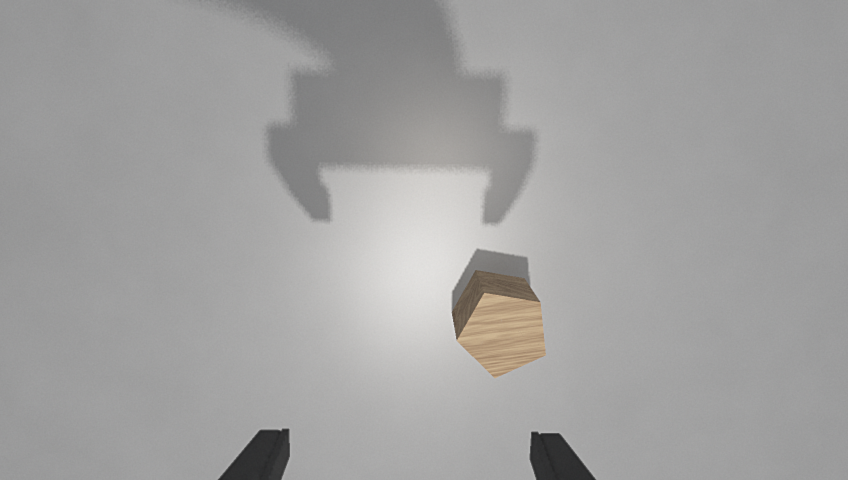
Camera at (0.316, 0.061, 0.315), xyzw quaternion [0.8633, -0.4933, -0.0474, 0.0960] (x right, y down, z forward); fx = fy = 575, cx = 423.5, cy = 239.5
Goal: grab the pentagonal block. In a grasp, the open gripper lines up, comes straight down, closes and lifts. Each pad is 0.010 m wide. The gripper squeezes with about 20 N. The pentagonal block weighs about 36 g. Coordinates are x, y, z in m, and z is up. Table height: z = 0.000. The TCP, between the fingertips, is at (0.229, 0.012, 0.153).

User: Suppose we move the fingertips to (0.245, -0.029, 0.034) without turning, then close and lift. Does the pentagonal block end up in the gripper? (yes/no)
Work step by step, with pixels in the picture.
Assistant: Open fingertips: (424, 325) and (569, 327)
Their height above the table: 0.034 m
Way in: clear.
The fingers overlap it by 0.009 m from their tips.
Width at the pads: 0.043 m
Once gripped, the pads press on it about 20° from head-on.
Weight: about 36 g
Center of mass: (498, 319), 0.001 m horizontally from the middle of where it's gripped
The pads can hold that.
Answer: yes

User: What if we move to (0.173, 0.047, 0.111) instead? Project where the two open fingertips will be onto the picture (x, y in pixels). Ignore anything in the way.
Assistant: (168, 452) and (359, 455)

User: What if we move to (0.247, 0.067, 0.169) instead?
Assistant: (126, 330) and (408, 334)

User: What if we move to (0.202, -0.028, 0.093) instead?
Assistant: (373, 455) and (547, 457)

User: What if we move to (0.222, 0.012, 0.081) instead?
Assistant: (318, 362) and (490, 364)

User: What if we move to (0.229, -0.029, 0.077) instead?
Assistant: (407, 390) and (574, 392)

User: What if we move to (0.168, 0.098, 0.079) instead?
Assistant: (86, 367) and (258, 369)
